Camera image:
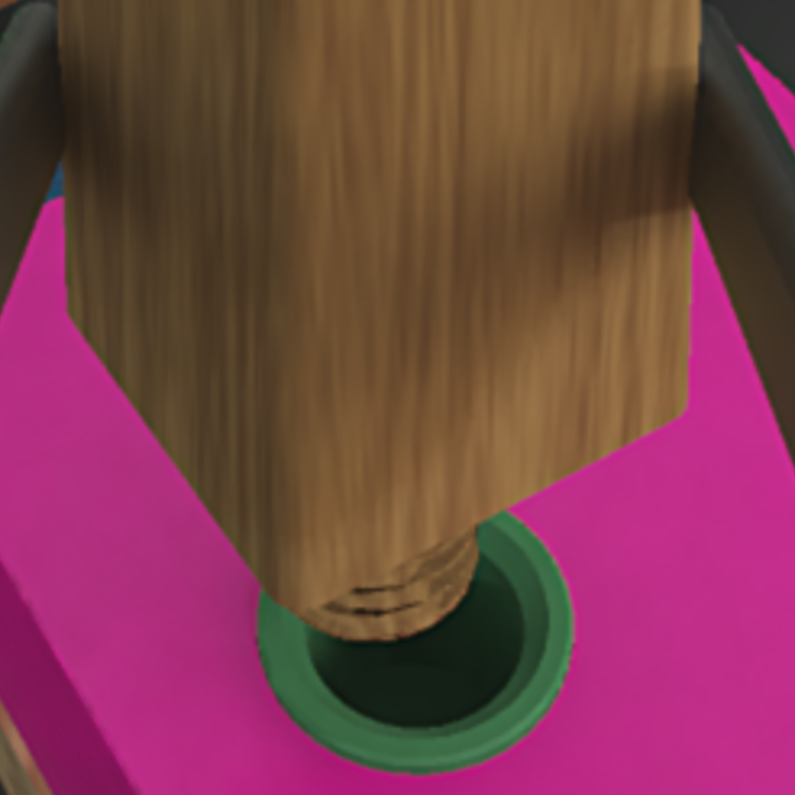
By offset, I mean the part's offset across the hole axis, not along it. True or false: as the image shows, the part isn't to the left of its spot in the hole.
False
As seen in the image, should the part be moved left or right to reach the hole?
Right
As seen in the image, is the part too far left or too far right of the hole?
Too far left
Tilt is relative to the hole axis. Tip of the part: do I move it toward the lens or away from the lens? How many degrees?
Away from the lens, 5.1°
